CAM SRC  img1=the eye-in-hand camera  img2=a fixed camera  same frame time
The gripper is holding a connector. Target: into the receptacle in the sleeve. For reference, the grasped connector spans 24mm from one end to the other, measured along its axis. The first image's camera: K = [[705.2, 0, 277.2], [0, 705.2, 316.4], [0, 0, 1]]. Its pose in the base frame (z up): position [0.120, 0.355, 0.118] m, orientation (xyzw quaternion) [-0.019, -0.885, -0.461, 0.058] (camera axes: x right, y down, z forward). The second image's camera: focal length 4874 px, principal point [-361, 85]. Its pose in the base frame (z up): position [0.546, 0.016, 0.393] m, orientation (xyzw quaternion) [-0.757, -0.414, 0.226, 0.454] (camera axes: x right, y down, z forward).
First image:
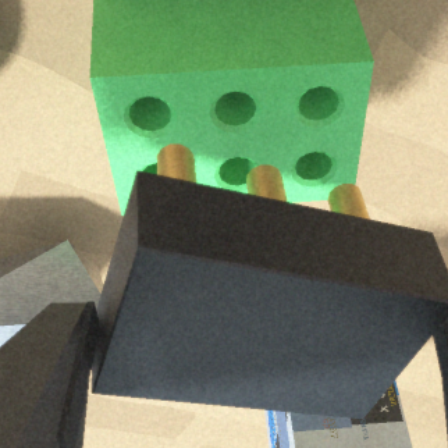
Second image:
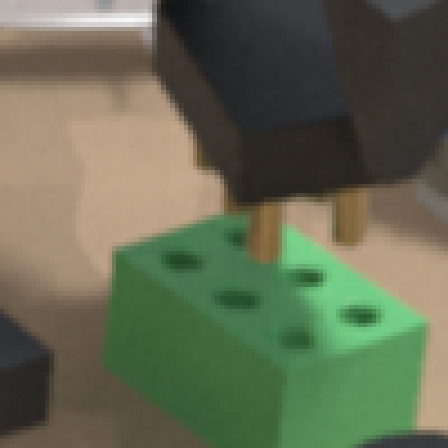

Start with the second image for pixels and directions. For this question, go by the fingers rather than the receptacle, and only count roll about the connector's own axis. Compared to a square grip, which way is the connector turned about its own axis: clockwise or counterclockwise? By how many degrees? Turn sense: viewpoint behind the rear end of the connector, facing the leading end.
clockwise, 21 degrees

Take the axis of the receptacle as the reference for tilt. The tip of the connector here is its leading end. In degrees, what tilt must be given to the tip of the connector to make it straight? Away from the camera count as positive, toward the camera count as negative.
-3°

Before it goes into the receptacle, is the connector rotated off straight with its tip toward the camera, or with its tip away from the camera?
It's rotated with its tip away from the camera.

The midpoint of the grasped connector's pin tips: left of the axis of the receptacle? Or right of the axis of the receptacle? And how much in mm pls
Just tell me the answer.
0 mm

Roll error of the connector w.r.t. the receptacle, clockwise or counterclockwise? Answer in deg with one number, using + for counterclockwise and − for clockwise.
-21

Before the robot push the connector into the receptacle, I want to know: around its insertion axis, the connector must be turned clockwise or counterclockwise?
Counterclockwise

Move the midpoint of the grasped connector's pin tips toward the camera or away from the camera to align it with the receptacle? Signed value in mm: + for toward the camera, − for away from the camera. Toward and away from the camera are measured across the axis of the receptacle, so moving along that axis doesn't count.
0

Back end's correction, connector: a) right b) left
a

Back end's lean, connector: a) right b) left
b
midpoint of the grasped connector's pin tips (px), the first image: [248, 212]
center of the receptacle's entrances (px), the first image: [237, 145]
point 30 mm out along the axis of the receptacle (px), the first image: [258, 307]
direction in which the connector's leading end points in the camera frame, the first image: [-0.14, -0.76, 0.63]
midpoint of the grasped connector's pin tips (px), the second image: [278, 200]
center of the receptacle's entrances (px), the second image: [269, 285]
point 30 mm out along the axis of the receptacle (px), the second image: [290, 99]
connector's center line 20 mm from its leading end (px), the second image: [281, 77]
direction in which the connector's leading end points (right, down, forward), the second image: [0.04, 0.86, 0.51]
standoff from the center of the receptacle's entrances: 14 mm
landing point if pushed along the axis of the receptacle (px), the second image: [268, 283]
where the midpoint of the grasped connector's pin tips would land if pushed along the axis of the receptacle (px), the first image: [240, 146]

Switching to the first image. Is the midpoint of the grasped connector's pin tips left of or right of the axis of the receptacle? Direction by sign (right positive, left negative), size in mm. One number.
0

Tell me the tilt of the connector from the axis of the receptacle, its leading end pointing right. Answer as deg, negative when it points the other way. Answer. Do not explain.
-1

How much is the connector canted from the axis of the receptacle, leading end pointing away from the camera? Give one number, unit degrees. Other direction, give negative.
5

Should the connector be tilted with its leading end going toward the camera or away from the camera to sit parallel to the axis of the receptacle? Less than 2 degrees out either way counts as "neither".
toward
